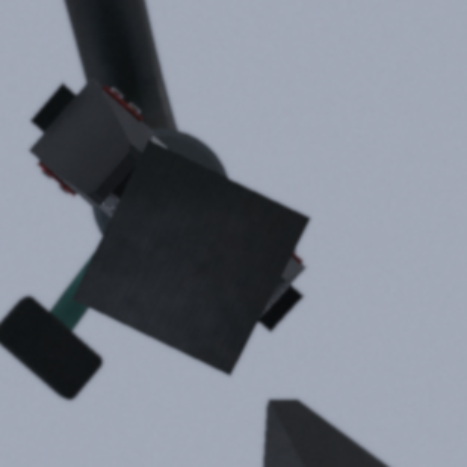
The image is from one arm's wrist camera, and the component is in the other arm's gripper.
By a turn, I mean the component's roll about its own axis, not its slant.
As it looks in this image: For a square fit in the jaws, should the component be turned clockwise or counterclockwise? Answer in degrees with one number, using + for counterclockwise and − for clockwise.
-16
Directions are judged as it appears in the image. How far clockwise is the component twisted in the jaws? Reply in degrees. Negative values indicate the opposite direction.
-16
